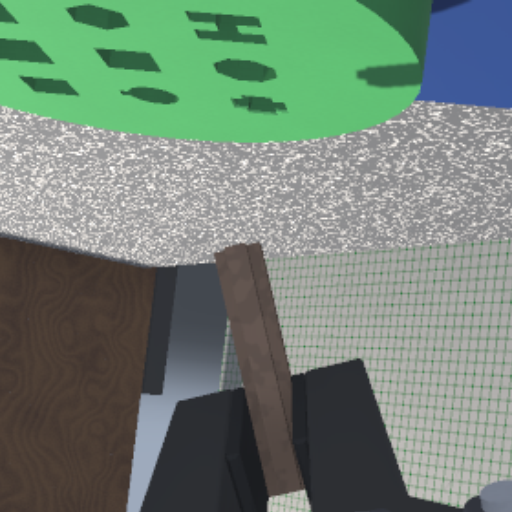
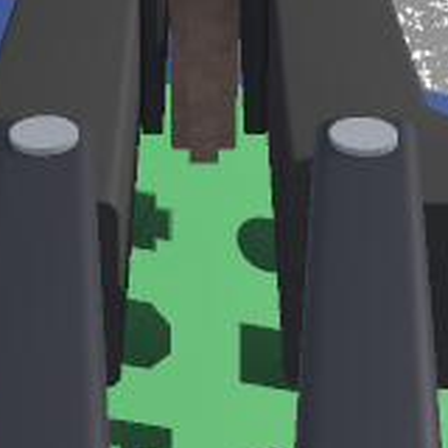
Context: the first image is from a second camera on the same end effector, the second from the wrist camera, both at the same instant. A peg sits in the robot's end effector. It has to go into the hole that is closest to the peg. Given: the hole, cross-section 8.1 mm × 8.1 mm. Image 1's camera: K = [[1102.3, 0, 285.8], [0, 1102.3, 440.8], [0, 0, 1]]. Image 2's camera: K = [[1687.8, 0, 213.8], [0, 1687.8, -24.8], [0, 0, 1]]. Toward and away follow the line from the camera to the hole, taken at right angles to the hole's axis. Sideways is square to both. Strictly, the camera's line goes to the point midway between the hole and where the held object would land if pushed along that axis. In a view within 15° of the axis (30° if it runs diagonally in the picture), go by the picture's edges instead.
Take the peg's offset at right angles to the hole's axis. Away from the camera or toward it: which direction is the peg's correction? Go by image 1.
Away from the camera.

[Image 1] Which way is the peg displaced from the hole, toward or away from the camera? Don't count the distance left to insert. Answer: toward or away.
toward

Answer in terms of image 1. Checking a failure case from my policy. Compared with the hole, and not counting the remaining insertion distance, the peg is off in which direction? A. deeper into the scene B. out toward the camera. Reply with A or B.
B

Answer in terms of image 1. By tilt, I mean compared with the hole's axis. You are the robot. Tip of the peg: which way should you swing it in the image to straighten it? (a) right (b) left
a

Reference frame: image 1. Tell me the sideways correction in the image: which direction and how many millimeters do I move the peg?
Right, 1 mm

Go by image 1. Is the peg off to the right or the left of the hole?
It's off to the left.

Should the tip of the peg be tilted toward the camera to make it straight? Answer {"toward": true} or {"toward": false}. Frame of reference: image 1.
{"toward": true}

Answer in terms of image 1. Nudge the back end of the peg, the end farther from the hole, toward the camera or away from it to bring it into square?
Away from it
